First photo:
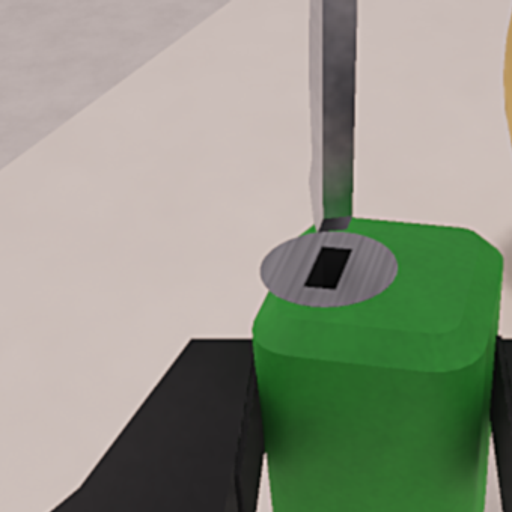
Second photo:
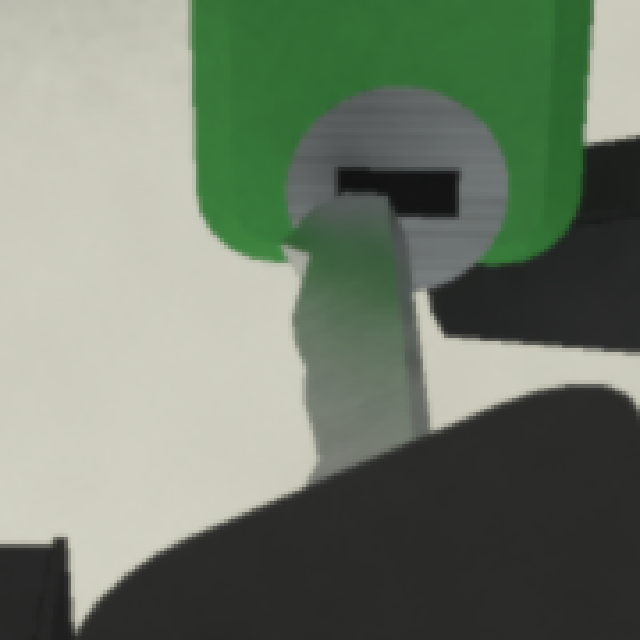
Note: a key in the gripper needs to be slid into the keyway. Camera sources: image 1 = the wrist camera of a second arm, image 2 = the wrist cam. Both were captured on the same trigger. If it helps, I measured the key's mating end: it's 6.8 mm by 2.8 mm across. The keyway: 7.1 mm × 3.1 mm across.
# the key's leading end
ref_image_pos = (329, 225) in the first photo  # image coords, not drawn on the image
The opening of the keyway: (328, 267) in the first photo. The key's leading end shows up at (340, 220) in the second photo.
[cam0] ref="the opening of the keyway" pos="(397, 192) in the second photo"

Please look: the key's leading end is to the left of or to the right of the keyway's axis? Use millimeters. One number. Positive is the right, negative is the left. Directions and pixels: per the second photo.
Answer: -3.2
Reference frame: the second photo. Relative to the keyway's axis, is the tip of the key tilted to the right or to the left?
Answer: Left
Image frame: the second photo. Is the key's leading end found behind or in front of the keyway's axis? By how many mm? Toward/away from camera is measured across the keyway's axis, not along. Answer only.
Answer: 0.5 mm behind
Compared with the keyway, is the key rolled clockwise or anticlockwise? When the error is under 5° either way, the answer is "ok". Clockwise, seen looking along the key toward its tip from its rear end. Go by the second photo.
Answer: Anticlockwise
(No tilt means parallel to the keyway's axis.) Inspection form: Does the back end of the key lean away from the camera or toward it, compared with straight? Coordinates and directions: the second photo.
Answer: The back end leans 3° toward the camera.
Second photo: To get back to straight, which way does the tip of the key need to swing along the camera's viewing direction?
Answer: Toward the camera
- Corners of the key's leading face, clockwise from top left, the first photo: (313, 220), (342, 217), (346, 229), (317, 232)
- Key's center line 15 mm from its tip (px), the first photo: (330, 71)
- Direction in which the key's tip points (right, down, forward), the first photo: [-0.04, 0.71, 0.70]
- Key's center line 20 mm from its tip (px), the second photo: (351, 375)
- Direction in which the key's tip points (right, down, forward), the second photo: [-0.01, -0.57, 0.82]
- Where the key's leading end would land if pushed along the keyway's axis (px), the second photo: (340, 201)
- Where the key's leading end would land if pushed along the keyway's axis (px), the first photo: (331, 249)
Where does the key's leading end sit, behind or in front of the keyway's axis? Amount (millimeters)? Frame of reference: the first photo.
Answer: 3.3 mm behind
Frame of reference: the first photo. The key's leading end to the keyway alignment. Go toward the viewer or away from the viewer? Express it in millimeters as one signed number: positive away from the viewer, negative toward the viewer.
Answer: -3.3
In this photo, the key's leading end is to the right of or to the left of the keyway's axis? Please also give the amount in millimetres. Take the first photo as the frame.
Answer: 0.3 mm right
